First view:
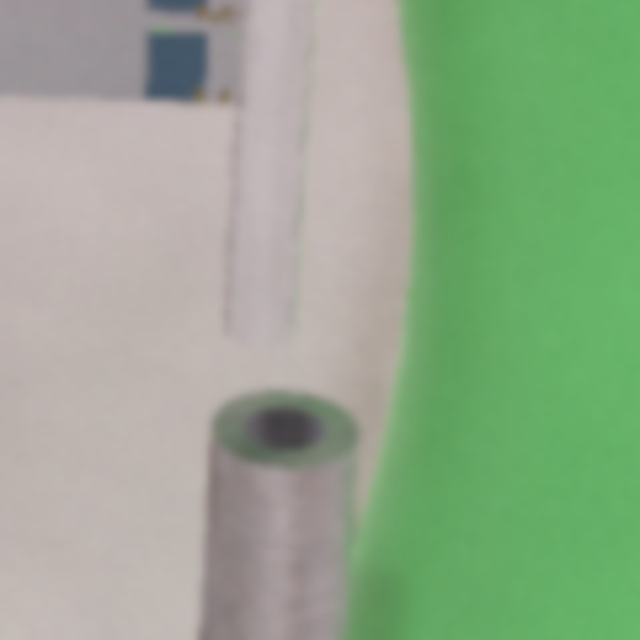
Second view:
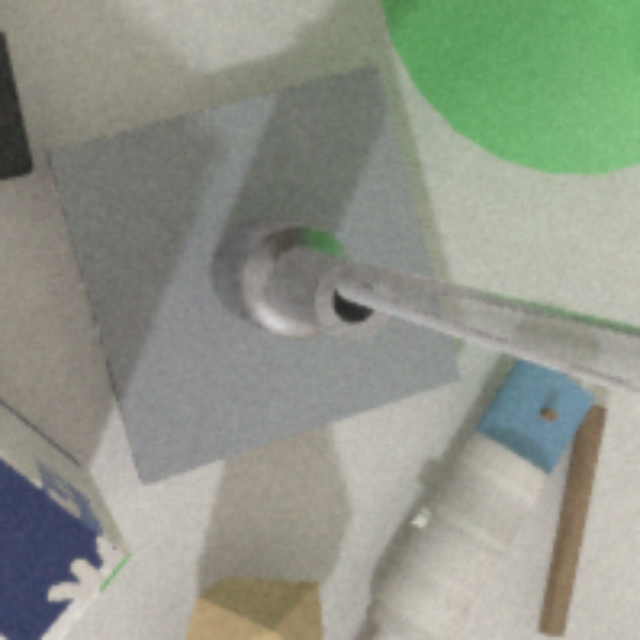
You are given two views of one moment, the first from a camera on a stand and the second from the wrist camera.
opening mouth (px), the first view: (284, 428)
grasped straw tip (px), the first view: (259, 330)
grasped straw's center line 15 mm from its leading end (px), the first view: (271, 130)
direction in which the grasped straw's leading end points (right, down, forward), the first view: [-0.05, 0.95, 0.32]
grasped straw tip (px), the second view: (355, 281)
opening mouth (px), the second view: (354, 300)
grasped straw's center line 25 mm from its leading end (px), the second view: (410, 296)
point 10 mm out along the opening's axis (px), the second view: (374, 307)
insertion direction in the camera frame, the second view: [-0.32, 0.00, 0.95]
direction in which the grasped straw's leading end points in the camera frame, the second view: [-0.32, 0.00, 0.95]
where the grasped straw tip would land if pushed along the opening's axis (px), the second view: (344, 277)
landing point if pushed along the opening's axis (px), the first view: (254, 408)

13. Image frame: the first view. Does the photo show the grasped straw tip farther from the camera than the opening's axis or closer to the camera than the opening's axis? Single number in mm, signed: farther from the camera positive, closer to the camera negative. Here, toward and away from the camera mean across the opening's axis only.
+2.4

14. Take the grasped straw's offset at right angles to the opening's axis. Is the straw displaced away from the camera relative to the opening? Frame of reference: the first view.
Yes

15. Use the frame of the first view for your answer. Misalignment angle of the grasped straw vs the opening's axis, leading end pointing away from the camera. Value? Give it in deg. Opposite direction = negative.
0

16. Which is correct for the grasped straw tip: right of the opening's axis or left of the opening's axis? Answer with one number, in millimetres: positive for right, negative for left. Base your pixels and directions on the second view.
-1.3
